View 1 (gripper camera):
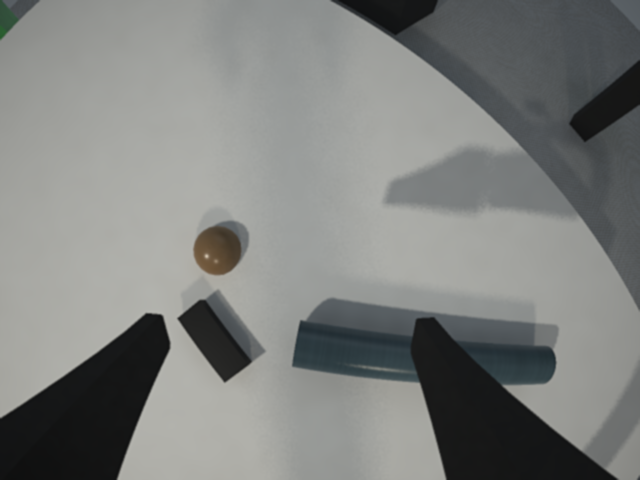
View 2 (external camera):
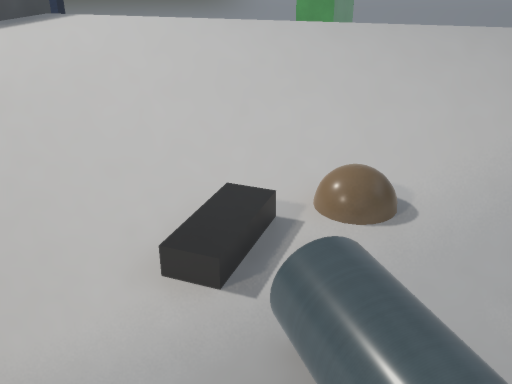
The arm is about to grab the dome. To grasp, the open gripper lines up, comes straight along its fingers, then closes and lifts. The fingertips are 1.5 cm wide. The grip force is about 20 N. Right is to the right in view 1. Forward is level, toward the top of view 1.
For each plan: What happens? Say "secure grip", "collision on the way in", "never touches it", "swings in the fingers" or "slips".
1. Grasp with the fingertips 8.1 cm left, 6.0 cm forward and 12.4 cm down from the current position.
secure grip
